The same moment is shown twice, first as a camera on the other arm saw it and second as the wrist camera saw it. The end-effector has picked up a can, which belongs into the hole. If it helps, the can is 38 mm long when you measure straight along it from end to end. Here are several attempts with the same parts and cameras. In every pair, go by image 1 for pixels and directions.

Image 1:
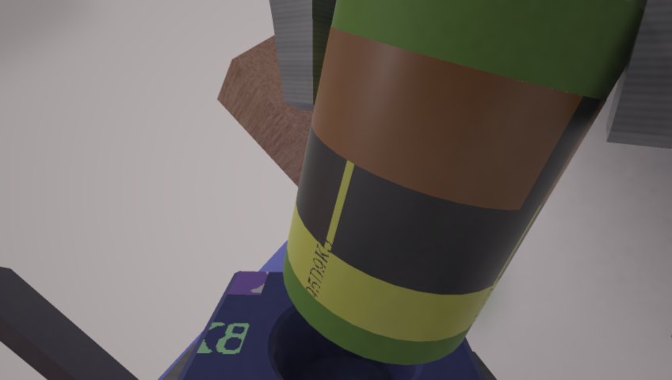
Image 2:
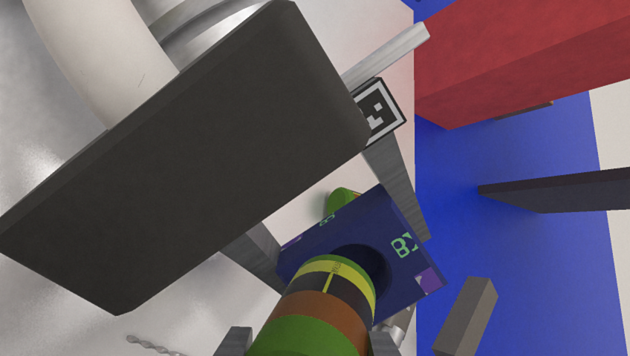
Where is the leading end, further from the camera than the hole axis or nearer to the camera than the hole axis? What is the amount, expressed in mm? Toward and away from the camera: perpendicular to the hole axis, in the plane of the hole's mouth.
9.7 mm nearer
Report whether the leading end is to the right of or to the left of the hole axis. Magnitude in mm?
3.6 mm right
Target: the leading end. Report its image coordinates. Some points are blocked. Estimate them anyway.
x=372, y=288
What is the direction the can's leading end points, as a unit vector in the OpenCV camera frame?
[-0.23, 0.87, 0.45]

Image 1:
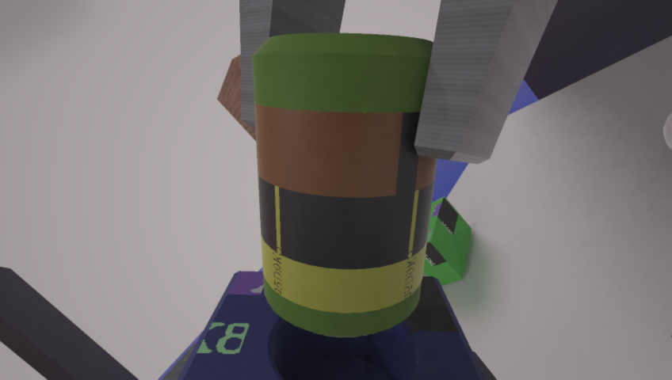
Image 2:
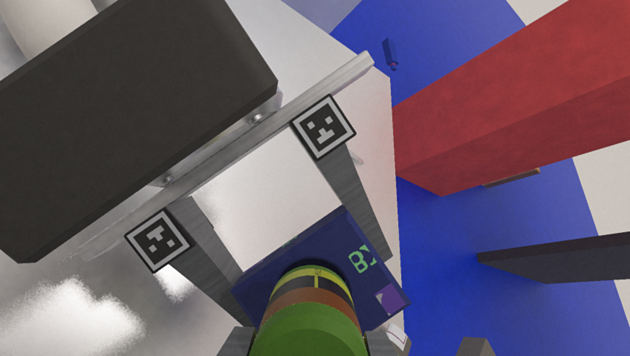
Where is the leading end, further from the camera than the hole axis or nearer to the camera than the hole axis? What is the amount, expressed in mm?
1.9 mm nearer
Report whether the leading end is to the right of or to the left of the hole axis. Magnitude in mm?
1.1 mm left
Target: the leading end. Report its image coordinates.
x=341, y=290
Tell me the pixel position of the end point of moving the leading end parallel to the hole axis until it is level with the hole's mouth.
x=339, y=345
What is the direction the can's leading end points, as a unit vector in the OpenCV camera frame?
[-0.03, 0.95, 0.32]

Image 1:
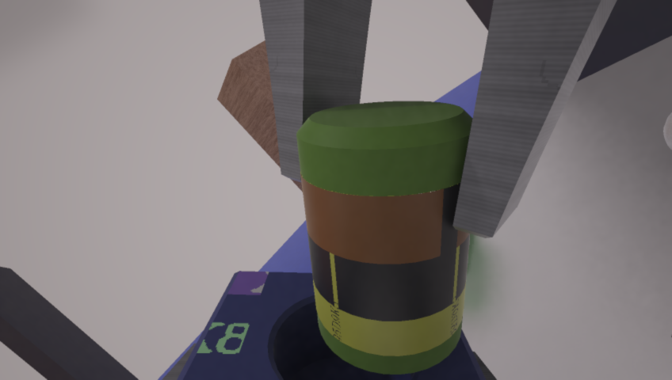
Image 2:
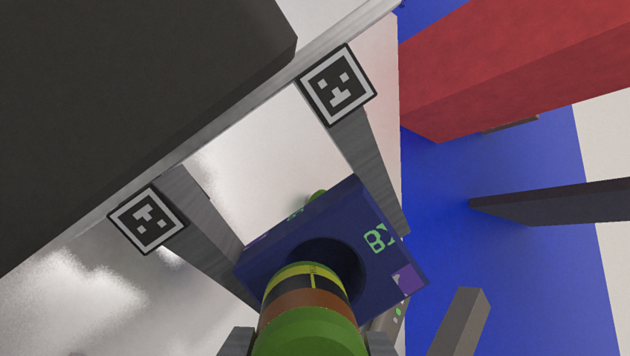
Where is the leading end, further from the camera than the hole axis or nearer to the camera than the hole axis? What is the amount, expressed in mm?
2.0 mm further
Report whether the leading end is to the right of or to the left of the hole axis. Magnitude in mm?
7.3 mm right
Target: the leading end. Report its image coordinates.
x=387, y=321
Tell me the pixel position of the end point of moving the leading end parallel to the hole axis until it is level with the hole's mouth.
x=386, y=334
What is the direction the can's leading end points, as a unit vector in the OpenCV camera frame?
[0.07, 0.93, 0.37]
